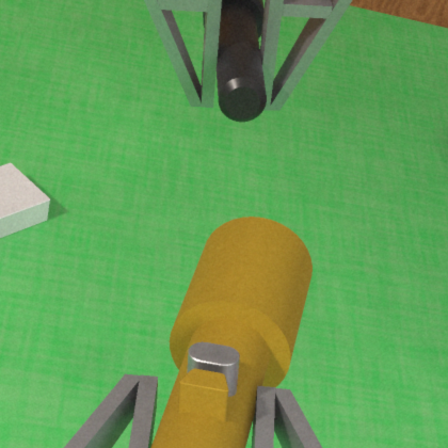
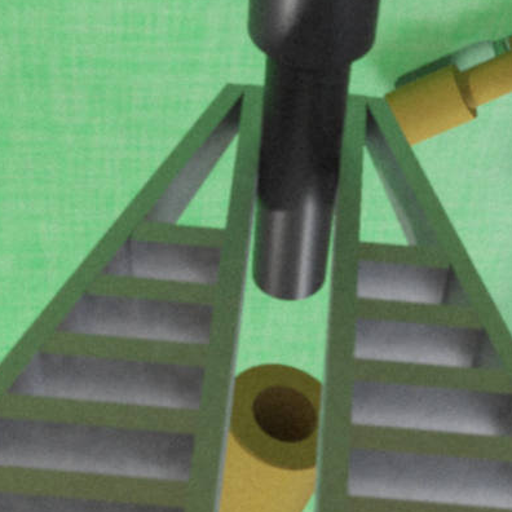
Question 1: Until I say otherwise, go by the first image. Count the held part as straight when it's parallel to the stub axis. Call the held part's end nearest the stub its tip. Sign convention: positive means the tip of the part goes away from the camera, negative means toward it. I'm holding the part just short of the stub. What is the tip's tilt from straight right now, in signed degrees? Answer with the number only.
2

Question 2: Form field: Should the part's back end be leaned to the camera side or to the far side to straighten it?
The back end should be leaned 2° to the far side.

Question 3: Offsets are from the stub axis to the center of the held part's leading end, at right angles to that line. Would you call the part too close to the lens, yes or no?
No

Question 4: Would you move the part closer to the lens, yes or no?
Yes

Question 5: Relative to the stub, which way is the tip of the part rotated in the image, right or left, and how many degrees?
Right, 13 degrees

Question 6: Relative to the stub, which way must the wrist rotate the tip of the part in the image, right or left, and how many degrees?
Left, 13 degrees

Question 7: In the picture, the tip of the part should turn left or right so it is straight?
left
